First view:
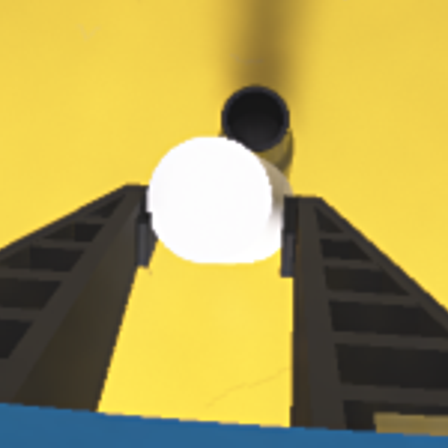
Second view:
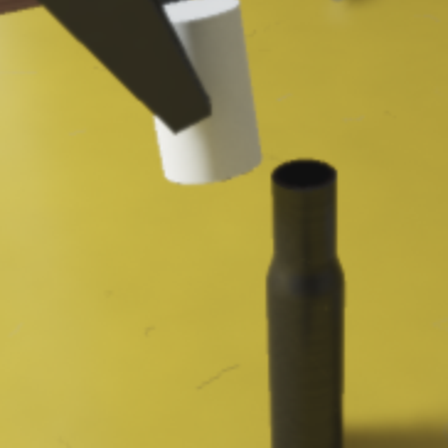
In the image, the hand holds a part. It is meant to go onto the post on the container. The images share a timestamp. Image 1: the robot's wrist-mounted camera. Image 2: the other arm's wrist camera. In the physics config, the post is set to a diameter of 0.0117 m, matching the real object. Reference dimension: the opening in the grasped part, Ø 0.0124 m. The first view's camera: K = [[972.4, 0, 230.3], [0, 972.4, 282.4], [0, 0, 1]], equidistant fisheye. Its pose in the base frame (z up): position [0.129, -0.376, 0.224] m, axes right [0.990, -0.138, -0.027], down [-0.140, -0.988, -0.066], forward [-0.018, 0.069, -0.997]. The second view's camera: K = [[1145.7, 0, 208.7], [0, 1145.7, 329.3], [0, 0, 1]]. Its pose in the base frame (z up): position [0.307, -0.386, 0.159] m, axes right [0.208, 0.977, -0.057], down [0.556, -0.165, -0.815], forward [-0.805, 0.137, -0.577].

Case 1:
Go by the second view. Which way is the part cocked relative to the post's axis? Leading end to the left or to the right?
right
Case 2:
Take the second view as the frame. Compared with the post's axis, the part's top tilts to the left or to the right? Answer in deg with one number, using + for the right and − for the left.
-6
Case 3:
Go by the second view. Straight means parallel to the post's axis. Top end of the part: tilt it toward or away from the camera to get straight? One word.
toward
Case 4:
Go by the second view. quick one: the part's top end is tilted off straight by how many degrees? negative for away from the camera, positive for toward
-9°
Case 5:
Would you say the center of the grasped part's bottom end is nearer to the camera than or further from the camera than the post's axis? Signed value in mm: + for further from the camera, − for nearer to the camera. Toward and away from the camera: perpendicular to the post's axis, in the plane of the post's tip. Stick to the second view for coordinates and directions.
1
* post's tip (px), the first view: (255, 118)
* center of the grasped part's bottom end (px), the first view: (243, 209)
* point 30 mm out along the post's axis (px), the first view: (254, 68)
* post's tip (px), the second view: (304, 173)
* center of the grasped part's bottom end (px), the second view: (213, 167)
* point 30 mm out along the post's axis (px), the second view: (302, 6)
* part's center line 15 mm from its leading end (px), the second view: (199, 83)
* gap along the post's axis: 2 mm
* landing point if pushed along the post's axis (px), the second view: (214, 175)
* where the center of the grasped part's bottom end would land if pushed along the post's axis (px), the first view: (243, 210)
